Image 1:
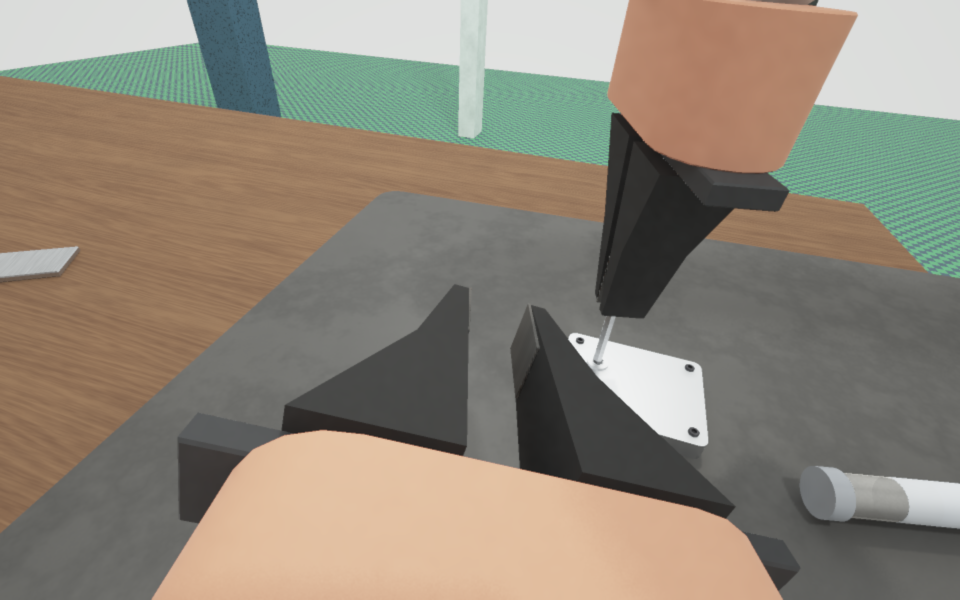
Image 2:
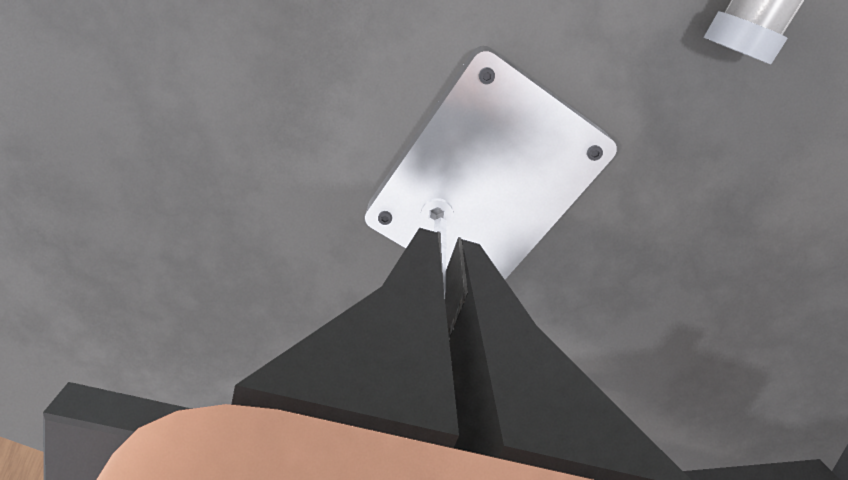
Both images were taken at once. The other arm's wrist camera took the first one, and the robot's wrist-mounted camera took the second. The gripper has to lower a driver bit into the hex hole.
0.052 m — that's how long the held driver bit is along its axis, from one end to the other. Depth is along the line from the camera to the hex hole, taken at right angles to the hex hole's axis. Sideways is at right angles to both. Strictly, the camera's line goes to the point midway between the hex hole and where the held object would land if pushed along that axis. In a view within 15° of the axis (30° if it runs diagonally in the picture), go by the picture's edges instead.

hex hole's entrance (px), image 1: (598, 360)
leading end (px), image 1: (597, 359)
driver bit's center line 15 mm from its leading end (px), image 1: (605, 333)
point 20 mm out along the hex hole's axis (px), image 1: (607, 328)
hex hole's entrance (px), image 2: (437, 215)
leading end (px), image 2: (440, 223)
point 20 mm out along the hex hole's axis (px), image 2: (437, 247)
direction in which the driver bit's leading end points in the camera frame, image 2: [0.05, -0.43, 0.90]
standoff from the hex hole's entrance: 2.5 mm
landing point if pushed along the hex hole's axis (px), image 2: (440, 219)
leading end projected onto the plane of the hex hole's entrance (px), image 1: (596, 362)
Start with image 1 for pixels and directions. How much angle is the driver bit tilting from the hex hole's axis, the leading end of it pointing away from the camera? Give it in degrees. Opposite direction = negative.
-3
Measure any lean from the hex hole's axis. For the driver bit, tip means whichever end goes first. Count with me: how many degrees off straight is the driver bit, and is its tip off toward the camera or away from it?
3 degrees, toward the camera.
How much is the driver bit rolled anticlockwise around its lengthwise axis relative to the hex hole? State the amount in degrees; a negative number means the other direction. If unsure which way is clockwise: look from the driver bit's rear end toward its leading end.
1
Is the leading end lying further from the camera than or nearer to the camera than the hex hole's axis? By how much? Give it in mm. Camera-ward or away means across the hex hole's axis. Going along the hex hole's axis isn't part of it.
nearer, 1.7 mm
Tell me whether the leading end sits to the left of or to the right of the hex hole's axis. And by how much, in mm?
left, 0.5 mm
